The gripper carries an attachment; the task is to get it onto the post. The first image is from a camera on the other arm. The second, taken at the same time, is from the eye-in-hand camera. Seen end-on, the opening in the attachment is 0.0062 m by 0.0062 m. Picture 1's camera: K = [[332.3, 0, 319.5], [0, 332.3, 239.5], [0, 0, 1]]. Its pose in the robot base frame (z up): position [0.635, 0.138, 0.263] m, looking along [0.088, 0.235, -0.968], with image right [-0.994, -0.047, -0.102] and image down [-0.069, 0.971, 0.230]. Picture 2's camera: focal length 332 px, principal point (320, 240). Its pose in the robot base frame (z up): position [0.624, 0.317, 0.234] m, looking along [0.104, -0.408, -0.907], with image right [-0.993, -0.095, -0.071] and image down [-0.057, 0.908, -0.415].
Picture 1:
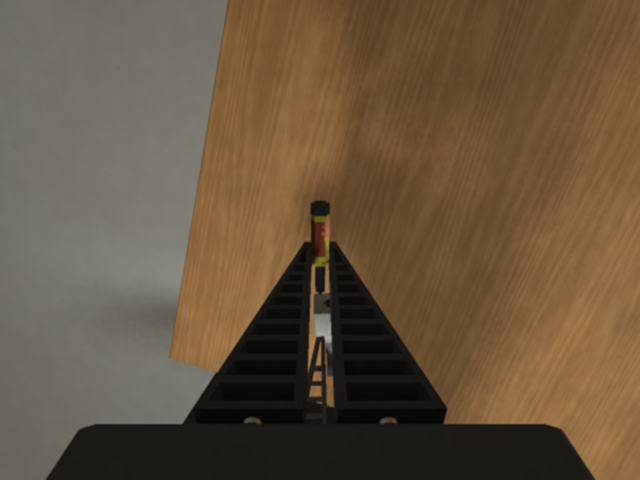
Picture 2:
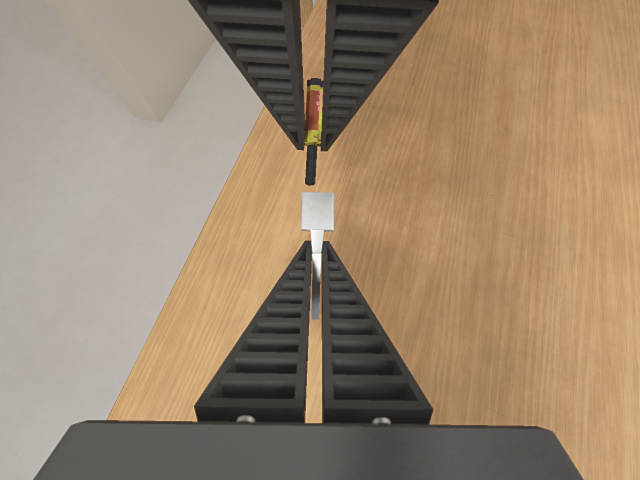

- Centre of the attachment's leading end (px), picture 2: (317, 195)
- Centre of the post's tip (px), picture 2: (310, 185)
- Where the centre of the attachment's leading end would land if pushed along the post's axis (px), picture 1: (328, 296)
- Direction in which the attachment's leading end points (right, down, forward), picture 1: [-0.04, -0.82, -0.57]
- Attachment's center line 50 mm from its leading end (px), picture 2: (316, 287)
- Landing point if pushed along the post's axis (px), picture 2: (318, 184)
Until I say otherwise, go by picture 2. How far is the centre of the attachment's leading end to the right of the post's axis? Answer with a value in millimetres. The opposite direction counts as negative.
+4.6
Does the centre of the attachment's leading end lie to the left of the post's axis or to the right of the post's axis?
Right
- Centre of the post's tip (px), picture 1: (320, 292)
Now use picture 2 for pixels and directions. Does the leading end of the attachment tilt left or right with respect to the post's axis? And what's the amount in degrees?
Left, 2°
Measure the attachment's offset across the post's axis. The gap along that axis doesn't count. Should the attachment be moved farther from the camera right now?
Yes
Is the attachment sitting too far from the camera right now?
No
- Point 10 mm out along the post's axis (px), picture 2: (309, 203)
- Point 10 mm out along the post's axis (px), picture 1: (320, 304)
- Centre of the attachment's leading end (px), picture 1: (327, 303)
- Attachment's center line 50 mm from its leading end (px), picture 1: (329, 354)
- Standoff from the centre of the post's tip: 5.8 mm
